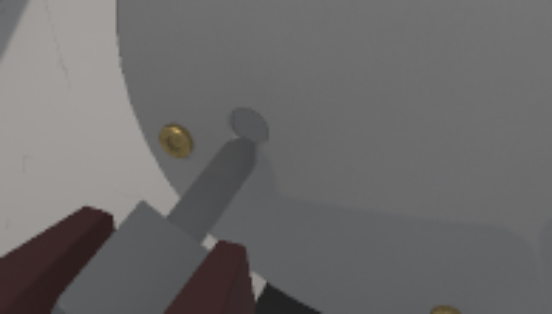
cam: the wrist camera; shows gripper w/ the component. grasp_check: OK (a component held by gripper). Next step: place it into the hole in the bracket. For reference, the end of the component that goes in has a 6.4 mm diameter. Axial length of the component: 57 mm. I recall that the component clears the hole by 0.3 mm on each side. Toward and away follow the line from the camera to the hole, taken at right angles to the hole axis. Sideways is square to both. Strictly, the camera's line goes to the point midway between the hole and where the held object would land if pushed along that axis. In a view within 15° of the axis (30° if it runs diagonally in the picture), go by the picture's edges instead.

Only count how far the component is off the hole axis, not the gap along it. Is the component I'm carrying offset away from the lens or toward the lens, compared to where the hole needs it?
It's offset away from the lens.
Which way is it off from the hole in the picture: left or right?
Right
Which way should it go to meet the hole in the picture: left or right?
Left
